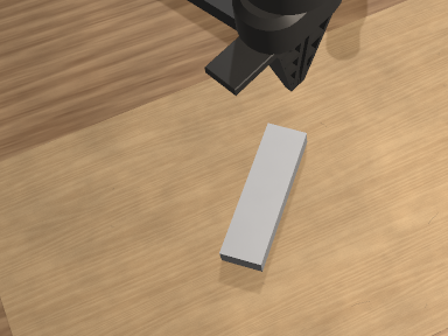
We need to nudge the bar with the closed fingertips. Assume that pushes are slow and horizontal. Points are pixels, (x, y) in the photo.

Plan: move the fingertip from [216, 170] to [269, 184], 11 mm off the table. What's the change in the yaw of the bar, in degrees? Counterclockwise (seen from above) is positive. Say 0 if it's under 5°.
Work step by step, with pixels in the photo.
In the photo, it goes mostly right.
The center of mass is at [265, 195].
The push's line passes above the center of mass.
Pushing right, above the center of mass, turns it clockwise.
Answer: -19
